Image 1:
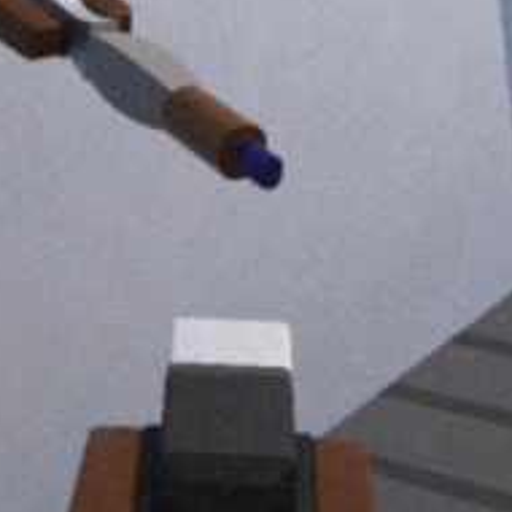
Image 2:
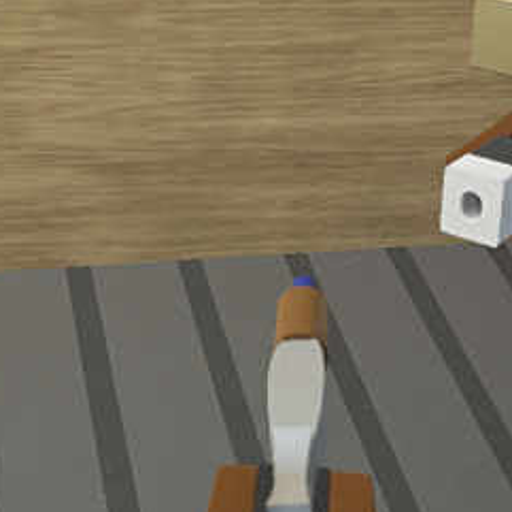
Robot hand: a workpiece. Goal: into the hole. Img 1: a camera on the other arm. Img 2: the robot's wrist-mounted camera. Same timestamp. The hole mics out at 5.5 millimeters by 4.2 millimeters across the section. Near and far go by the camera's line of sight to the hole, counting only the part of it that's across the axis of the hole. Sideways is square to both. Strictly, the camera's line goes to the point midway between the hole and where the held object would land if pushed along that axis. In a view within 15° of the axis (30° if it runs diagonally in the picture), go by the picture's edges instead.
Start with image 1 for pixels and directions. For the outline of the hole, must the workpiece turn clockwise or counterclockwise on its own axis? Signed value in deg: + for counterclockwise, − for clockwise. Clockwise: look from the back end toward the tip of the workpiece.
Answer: -7
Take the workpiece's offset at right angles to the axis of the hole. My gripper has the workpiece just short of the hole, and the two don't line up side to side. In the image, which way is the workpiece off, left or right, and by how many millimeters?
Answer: Right, 5 mm
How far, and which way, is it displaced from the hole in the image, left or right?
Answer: 5 mm right
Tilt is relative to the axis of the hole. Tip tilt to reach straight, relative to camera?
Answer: 3° toward the camera.
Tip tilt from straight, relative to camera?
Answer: 3° away from the camera.
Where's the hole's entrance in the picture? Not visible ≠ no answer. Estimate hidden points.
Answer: (227, 378)
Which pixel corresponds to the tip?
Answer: (272, 174)
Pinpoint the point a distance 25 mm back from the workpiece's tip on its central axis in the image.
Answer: (175, 103)
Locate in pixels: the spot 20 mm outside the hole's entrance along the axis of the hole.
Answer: (229, 280)
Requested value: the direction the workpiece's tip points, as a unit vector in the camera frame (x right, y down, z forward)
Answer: [0.52, 0.26, -0.81]
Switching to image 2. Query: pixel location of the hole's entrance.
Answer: (471, 206)
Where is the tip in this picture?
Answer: (304, 288)
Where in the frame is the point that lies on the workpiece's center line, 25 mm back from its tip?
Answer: (300, 368)
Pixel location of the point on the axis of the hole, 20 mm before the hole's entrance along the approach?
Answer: (418, 241)
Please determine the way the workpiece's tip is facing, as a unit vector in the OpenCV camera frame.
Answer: [0.05, -0.28, 0.96]
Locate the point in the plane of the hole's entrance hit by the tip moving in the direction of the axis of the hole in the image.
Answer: (446, 198)
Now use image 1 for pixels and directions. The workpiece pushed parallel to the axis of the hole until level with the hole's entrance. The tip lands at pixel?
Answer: (279, 379)
